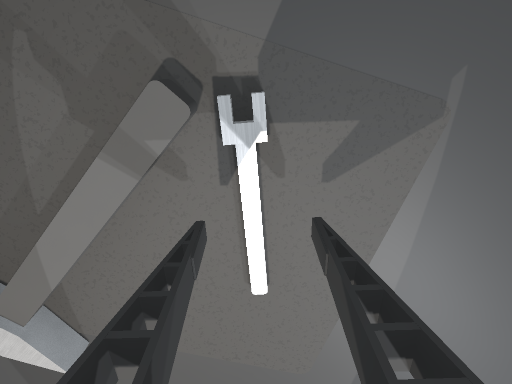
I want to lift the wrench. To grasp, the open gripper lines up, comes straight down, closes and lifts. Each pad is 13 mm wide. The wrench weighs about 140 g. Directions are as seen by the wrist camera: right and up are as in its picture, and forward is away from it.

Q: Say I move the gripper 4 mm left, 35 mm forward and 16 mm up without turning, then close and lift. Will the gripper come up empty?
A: No.

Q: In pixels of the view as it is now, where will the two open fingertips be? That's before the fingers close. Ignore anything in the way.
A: [209, 200] and [295, 198]

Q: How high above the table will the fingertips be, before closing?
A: 5 mm
